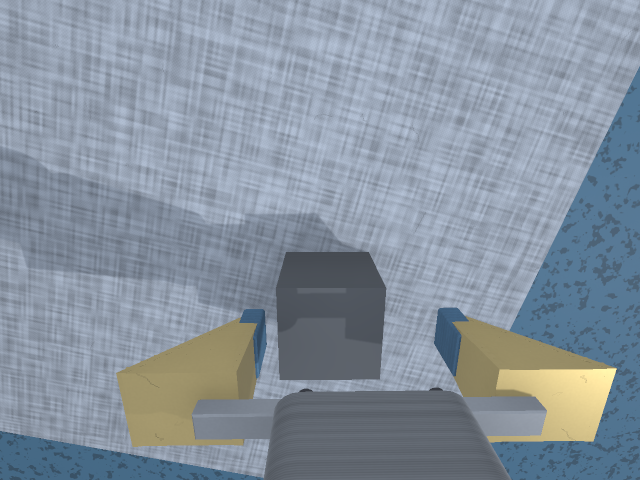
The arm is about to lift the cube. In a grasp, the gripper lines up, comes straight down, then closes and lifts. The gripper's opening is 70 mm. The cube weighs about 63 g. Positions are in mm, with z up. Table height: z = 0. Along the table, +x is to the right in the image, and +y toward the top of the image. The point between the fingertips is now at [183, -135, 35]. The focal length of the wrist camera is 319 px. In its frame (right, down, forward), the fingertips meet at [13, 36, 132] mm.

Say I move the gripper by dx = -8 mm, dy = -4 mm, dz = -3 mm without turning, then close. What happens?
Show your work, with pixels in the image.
Open fingertips: [249, 331] and [413, 330]
Their height above the table: 31 mm
Way in: clear.
The fingers overlap it by 10 mm from their tips.
Width at the pads: 40 mm
Once gripped, the pads press on it head-on.
Weight: about 63 g
Center of mass: [328, 309], 4 mm horizontally from the middle of where it's gripped
The pads can hold that.
Answer: It's held firmly, and lifts cleanly.

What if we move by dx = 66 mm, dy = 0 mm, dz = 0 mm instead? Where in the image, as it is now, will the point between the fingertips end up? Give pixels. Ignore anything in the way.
[510, 326]

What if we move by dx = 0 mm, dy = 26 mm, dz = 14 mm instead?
[357, 284]

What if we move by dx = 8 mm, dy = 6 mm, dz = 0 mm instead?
[372, 313]

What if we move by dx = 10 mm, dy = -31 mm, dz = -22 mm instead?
[363, 356]

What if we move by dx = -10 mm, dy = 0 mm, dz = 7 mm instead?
[328, 336]

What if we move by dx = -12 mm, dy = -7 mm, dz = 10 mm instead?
[322, 357]

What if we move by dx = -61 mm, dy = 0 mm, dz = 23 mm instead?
[179, 365]
